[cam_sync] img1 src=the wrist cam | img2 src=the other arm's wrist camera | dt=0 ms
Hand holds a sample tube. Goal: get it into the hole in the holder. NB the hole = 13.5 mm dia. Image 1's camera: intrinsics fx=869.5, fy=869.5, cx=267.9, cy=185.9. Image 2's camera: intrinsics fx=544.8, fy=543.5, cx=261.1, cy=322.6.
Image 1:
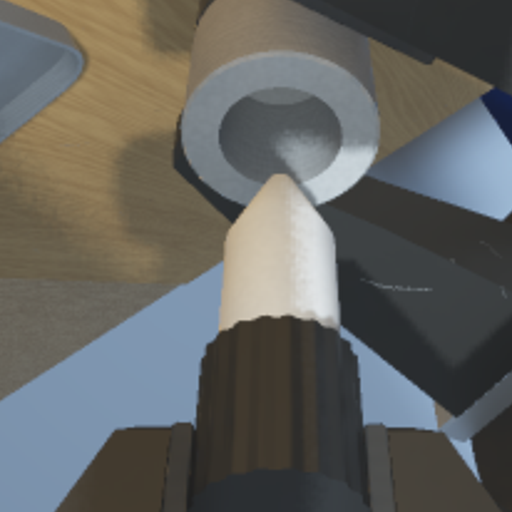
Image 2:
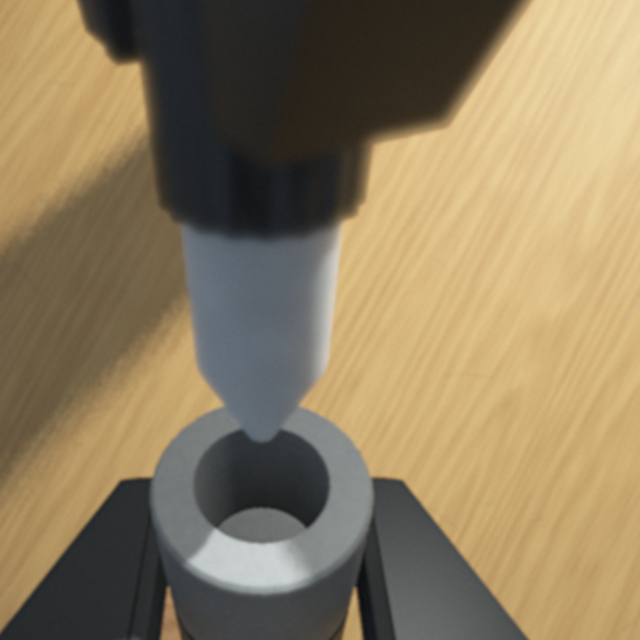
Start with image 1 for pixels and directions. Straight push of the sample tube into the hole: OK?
Yes. It's lined up and straight, so guide it straight in.
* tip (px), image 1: [280, 183]
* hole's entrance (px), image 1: [280, 138]
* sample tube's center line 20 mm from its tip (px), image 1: [279, 336]
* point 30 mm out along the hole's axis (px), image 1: [279, 360]
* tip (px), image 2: [261, 430]
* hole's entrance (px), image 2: [261, 479]
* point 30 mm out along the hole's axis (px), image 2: [261, 198]
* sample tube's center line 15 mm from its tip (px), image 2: [261, 295]
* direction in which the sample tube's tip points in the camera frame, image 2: [0.00, 0.77, 0.63]
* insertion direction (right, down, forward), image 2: [0.00, 0.77, 0.63]
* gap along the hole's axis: 7.4 mm
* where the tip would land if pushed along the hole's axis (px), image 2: [261, 479]
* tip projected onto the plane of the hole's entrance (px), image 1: [280, 138]
